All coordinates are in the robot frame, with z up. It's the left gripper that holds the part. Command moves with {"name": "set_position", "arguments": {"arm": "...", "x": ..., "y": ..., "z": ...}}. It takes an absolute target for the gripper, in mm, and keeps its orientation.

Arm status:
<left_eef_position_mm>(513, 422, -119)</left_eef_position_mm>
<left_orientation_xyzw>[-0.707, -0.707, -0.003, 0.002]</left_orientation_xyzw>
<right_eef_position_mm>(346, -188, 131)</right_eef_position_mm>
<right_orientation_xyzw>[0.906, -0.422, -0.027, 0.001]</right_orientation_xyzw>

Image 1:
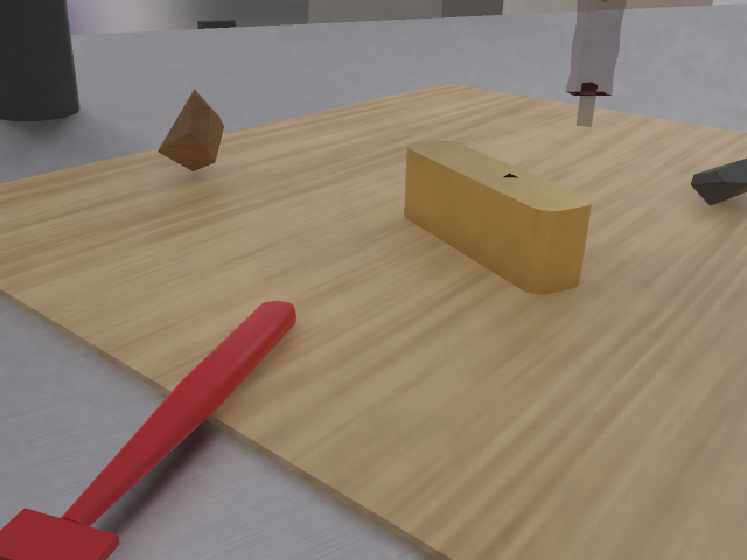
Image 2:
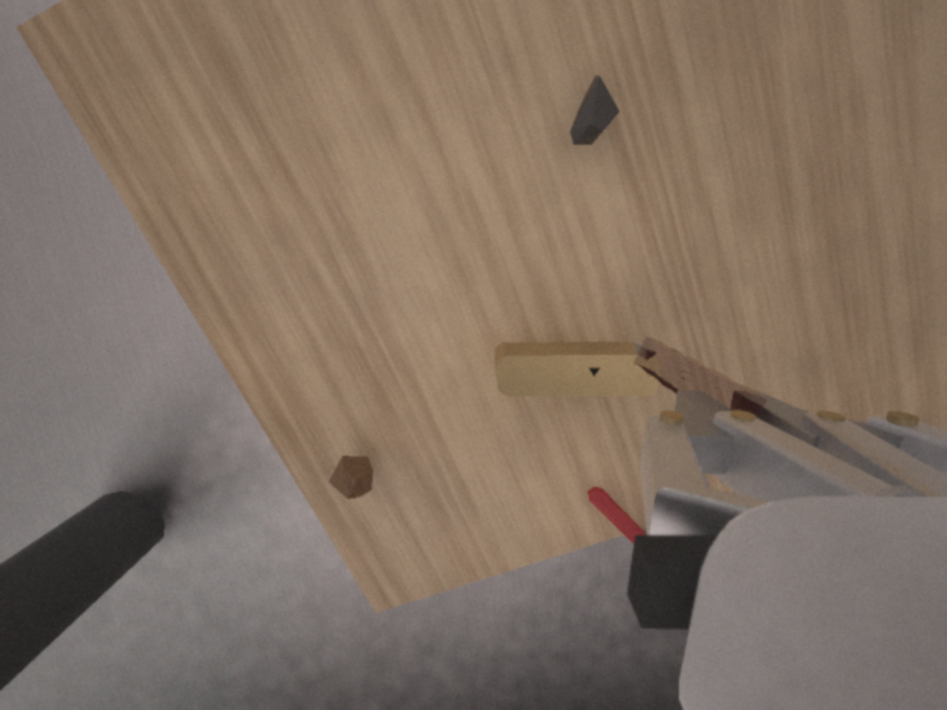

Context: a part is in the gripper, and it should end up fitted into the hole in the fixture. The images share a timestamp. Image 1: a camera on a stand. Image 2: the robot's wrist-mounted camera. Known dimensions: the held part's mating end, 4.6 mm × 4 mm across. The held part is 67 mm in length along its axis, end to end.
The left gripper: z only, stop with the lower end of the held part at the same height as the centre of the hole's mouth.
{"name": "set_position", "arguments": {"arm": "left", "x": 513, "y": 422, "z": -136}}
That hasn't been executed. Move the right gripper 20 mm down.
{"name": "set_position", "arguments": {"arm": "right", "x": 346, "y": -188, "z": 111}}
